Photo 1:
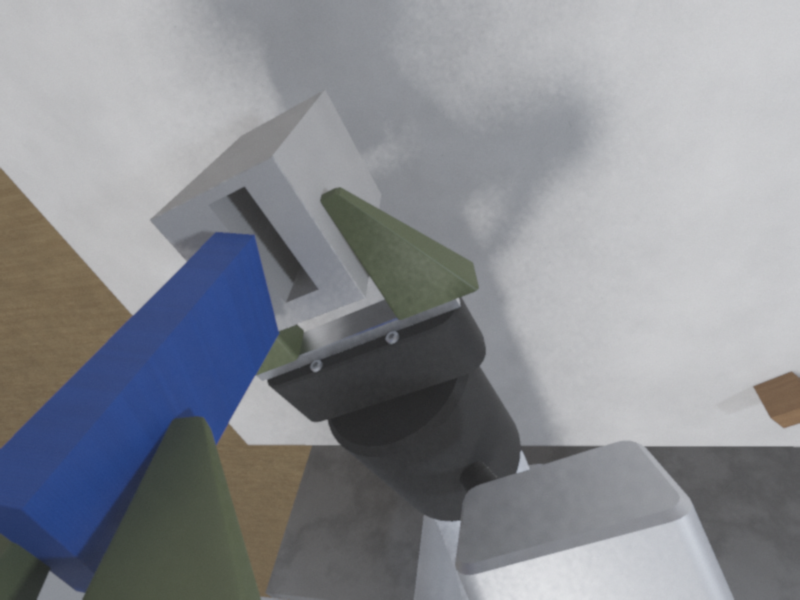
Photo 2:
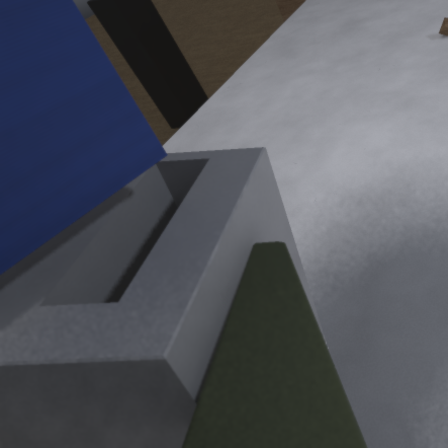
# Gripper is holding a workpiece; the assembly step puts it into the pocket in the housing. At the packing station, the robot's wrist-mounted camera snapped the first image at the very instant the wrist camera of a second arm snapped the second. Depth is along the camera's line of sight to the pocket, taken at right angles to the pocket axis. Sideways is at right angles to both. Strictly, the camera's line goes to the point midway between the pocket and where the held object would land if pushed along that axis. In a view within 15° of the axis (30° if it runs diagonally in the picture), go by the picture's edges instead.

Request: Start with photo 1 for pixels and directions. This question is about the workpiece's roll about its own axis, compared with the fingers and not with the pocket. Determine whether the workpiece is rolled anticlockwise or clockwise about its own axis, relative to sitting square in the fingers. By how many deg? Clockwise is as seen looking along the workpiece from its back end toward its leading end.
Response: Clockwise, 4°
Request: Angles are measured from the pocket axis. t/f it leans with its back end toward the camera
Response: false
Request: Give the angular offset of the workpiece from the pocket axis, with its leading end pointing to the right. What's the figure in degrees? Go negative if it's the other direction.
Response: +6
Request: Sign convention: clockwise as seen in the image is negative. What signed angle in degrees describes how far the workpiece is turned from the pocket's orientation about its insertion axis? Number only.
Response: -25
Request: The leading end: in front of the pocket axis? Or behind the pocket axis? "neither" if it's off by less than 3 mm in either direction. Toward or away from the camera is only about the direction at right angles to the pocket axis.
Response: Behind
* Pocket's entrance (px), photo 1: (267, 249)
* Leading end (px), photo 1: (250, 286)
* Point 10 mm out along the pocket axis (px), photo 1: (257, 267)
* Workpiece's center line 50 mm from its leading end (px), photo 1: (147, 427)
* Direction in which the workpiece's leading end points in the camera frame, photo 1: [0.17, -0.62, 0.77]
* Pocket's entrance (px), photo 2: (140, 218)
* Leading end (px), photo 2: (62, 213)
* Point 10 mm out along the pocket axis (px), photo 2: (116, 177)
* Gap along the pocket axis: 7.1 mm
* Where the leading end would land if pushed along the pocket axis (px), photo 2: (82, 242)
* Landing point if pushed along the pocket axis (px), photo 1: (257, 273)
